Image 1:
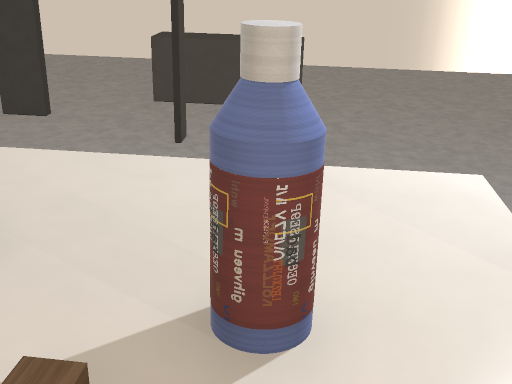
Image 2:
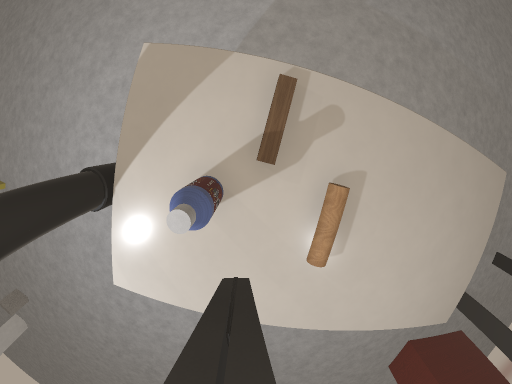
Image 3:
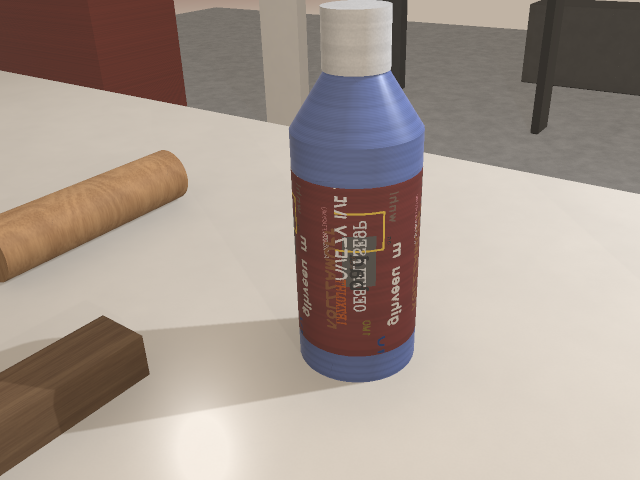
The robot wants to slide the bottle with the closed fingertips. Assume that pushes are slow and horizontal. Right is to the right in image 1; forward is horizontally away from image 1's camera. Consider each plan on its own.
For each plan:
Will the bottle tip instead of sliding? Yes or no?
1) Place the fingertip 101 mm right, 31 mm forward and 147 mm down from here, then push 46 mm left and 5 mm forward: Yes
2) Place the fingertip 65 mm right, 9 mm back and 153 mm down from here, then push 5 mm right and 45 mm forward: Yes
